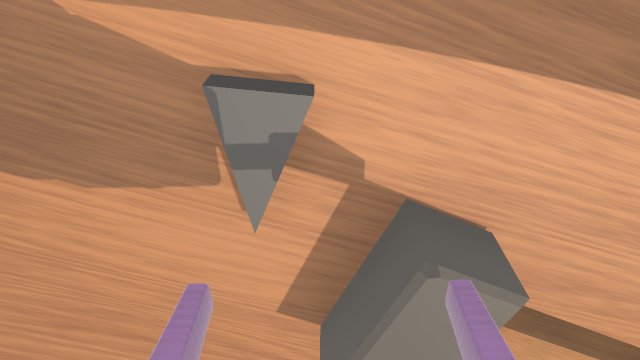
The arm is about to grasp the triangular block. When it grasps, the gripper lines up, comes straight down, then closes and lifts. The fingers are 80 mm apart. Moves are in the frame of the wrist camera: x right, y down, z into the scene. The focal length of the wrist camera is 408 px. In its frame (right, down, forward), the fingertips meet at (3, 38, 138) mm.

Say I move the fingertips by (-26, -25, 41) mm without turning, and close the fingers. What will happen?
It's held firmly, and lifts cleanly.

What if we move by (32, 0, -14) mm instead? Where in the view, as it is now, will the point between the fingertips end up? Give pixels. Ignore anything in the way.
(433, 305)

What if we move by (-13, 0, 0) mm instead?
(291, 292)

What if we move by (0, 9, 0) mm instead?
(328, 318)

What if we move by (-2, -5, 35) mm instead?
(321, 258)

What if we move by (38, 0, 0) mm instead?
(439, 292)

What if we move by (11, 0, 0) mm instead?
(360, 292)
